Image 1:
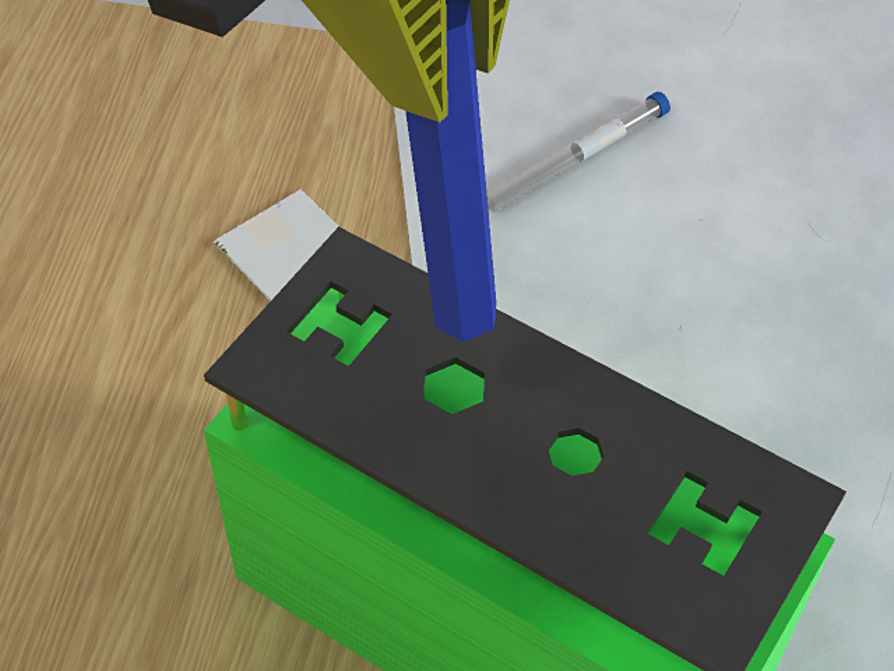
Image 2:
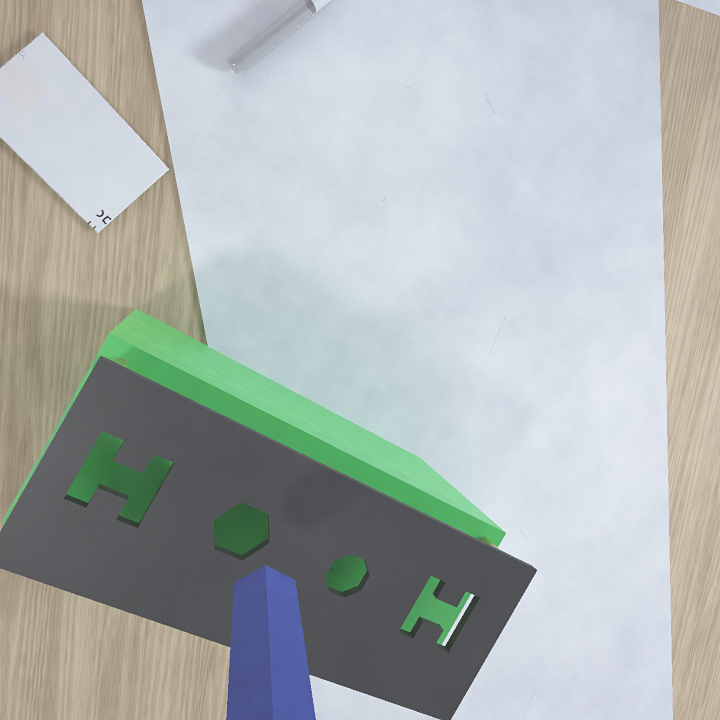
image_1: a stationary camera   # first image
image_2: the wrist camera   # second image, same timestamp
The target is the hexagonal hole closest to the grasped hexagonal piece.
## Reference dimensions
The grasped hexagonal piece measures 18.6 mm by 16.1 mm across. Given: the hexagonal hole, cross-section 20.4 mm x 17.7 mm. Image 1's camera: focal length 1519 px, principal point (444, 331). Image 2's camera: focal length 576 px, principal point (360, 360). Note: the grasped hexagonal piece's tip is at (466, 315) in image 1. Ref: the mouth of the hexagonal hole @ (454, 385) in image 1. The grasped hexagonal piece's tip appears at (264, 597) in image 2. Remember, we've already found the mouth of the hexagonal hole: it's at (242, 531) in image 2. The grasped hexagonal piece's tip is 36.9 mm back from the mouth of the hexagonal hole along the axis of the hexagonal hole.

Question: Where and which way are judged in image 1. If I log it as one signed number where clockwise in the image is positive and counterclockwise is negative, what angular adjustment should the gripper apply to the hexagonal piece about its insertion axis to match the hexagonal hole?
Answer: -2.3°

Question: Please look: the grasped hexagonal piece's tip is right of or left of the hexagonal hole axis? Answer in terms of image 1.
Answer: right

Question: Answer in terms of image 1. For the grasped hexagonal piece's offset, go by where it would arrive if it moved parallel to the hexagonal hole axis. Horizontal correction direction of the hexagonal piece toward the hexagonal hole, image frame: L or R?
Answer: L

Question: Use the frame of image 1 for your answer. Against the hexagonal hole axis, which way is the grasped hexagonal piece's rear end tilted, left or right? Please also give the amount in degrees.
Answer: 5.5° left

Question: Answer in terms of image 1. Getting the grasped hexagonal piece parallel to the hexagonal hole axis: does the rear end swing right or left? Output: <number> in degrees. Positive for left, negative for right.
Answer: -5.5

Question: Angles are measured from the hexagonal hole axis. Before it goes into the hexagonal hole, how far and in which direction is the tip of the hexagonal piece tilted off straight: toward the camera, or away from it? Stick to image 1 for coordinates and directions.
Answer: 2.8° toward the camera

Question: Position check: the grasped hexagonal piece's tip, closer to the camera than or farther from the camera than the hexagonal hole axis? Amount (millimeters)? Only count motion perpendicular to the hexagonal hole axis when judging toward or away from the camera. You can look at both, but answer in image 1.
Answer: 1.7 mm closer

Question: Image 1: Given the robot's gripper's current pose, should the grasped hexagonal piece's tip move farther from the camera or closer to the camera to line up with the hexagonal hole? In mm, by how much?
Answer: 1.7 mm farther

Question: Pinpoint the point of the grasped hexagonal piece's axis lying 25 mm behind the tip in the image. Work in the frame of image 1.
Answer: (459, 255)

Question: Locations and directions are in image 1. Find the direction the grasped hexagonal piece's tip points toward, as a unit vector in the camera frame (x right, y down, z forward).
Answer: [0.08, 0.63, 0.77]

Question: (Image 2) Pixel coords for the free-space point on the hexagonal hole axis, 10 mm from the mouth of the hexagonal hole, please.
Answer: (244, 546)

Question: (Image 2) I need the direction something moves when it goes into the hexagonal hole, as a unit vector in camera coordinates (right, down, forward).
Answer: [-0.28, -0.17, 0.95]

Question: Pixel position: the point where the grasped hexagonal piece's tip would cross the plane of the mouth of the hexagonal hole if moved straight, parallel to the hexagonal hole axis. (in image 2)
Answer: (251, 535)

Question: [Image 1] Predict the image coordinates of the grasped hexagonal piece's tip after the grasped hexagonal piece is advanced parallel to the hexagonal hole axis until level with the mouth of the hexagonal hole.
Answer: (463, 390)
